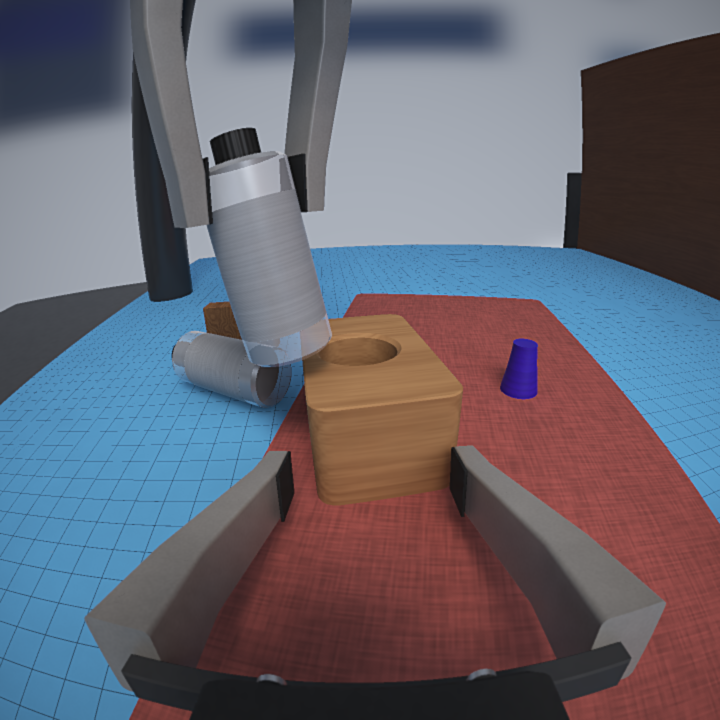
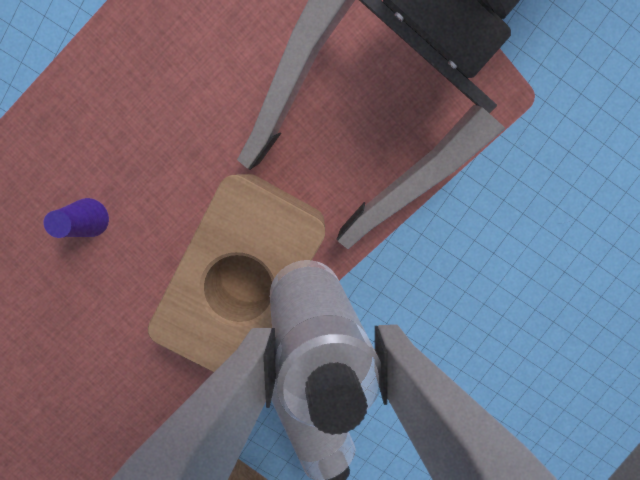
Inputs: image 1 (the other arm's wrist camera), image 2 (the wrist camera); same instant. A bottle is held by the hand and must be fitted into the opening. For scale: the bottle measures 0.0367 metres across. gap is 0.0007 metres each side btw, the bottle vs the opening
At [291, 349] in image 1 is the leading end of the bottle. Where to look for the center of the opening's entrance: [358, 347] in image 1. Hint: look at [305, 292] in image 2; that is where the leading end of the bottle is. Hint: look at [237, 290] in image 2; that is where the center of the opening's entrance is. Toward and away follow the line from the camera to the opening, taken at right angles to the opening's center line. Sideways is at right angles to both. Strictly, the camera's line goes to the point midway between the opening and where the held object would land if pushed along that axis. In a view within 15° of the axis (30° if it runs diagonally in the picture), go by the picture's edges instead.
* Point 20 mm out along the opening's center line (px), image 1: [356, 307]
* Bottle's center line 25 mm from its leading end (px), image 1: [274, 293]
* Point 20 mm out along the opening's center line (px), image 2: [229, 301]
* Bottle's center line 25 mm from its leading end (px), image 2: [311, 313]
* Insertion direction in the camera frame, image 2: [0.00, -0.17, 0.99]
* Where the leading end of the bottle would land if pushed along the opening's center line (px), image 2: [305, 286]
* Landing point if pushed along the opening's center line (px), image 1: [293, 371]
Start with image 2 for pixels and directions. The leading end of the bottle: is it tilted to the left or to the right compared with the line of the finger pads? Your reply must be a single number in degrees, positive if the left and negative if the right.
8
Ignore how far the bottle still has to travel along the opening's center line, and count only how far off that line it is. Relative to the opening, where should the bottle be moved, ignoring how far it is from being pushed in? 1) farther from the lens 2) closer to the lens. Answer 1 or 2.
1
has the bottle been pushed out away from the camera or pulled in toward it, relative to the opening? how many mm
pulled in toward the camera, 16.0 mm
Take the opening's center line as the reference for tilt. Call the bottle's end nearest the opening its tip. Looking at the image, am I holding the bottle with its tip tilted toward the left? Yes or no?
Yes
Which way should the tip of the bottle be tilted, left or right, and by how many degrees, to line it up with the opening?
Right, 11 degrees
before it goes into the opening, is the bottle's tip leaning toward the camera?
yes
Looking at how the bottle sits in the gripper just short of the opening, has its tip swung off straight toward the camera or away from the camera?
Its tip has swung 3° toward the camera.
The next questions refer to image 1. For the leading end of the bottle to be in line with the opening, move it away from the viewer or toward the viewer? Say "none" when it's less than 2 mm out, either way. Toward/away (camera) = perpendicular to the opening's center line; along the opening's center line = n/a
Away
